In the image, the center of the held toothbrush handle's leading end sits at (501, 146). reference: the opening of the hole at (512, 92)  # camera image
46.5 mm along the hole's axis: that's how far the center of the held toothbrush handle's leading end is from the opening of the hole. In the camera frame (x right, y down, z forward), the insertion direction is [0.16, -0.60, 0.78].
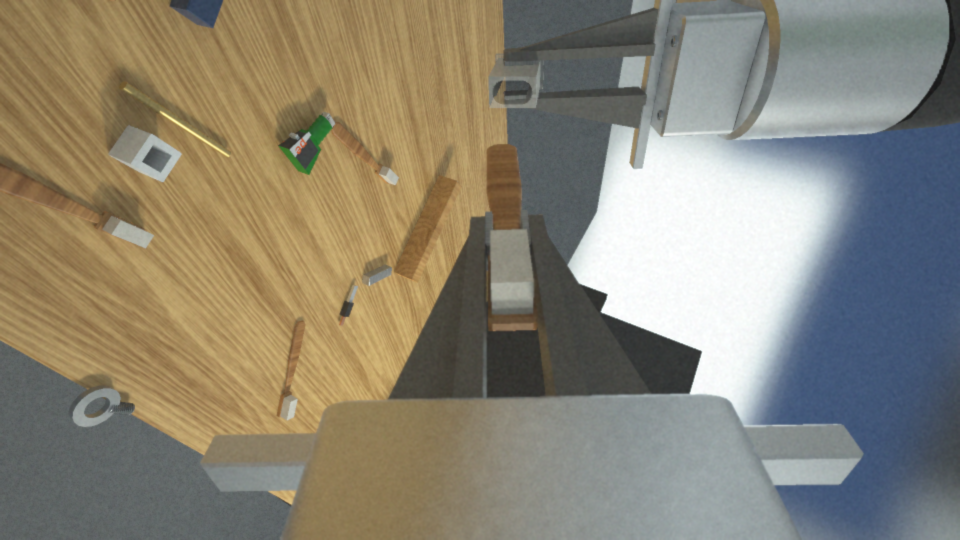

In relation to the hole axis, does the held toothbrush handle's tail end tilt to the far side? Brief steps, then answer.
Leading end at (501, 146)
50 mm back along its center line: (505, 207)
If it were straight, that would be at (482, 208)
The difference has a component of 7.5 px to the near side
At about 2.74 px/mm, that's 7.5 / 2.74 = 2.7 mm
Its tail end leans asin(2.7 / 50) = 3° that way, so its leading end points to the far side
Answer: No
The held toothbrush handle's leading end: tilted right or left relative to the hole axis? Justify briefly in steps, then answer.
Leading end at (501, 146)
50 mm back along its center line: (505, 207)
If it were straight, that would be at (482, 208)
The difference has a component of 21.6 px right
At about 3.15 px/mm, that's 21.6 / 3.15 = 6.9 mm
Its tail end leans asin(6.9 / 50) = 8° that way, so its leading end points left
Answer: Left
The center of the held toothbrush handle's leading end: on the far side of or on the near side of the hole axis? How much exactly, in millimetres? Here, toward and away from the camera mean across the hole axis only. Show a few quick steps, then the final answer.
Leading end at (501, 146), hole at (512, 92)
Gap along the axis ≈ 46.5 mm
Pushed straight in, it lands at (513, 109)
Its miss has a component of 15.1 px to the far side
Scale that way ≈ 2.12 px/mm
Offset = 15.1 / 2.12 = 7.1 mm
Answer: Far side, 7.1 mm
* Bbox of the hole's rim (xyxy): [492, 80, 532, 104]
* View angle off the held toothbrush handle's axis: 22 degrees
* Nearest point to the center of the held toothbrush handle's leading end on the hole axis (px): (499, 128)
